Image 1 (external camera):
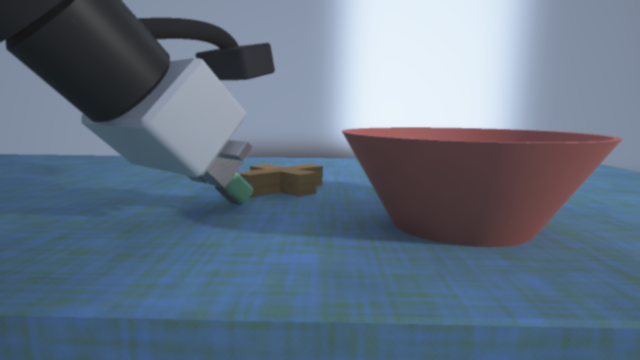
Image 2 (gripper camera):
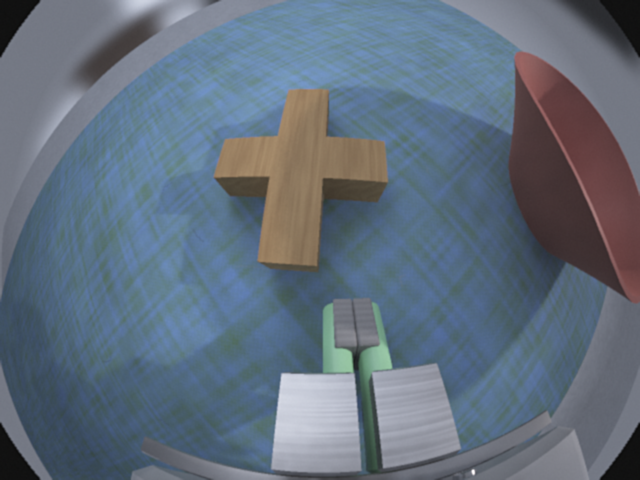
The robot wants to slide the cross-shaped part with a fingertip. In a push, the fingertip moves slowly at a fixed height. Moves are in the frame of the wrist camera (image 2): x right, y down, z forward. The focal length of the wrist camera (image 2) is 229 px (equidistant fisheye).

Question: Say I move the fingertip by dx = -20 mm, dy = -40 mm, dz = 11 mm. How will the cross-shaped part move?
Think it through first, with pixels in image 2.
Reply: The push goes from (350, 314) to (301, 216).
In image 2, it goes mostly up.
The center of mass is at (301, 167).
The push's line passes left of the center of mass.
Pushing up, left of the center of mass, turns it clockwise.
Answer: It slides, and turns clockwise by about 15° (seen from above).
